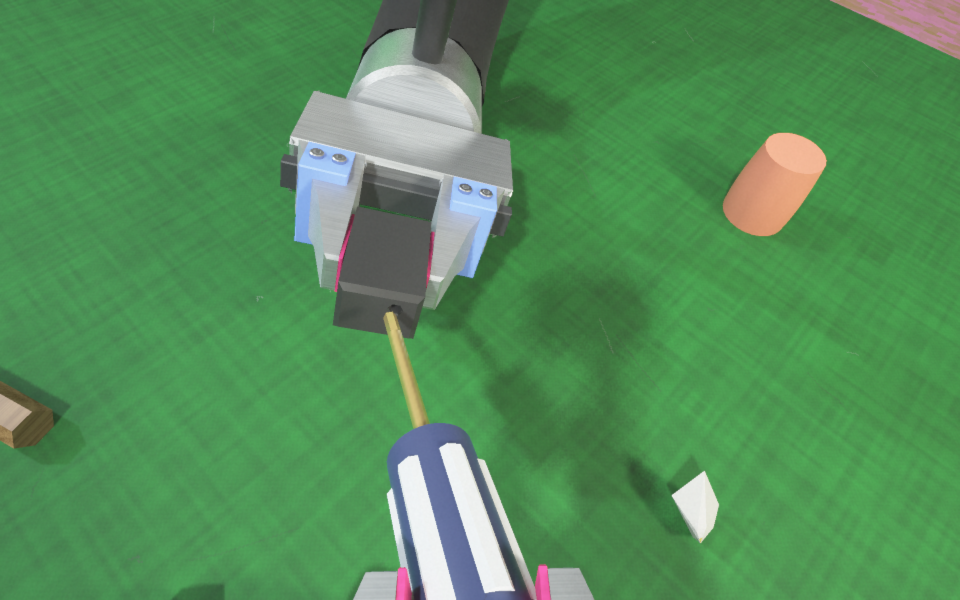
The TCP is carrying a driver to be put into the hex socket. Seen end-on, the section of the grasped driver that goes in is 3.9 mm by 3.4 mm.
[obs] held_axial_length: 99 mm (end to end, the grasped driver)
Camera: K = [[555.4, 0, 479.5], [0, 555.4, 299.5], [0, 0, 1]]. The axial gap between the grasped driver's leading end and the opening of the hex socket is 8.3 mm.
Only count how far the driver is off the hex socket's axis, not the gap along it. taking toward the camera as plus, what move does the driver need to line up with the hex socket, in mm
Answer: -5.5 mm

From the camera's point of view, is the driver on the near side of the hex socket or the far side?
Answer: The near side.

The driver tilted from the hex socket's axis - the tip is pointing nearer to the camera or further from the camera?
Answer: Further

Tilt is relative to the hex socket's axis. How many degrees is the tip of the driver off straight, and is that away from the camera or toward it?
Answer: 16°, away from the camera

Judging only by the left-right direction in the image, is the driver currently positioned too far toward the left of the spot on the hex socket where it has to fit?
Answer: Yes

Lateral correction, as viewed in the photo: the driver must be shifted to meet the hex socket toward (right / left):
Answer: Right

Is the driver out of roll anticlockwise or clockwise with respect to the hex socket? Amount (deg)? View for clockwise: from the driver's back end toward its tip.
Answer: Unclear from this view: somewhere between 9 deg anticlockwise and 37 deg anticlockwise. I'd look again from closer, or from another side.
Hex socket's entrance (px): (395, 310)
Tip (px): (389, 316)
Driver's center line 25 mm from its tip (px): (404, 366)
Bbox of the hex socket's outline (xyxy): [388, 305, 401, 314]
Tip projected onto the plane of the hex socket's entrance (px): (392, 297)
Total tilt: 20 deg
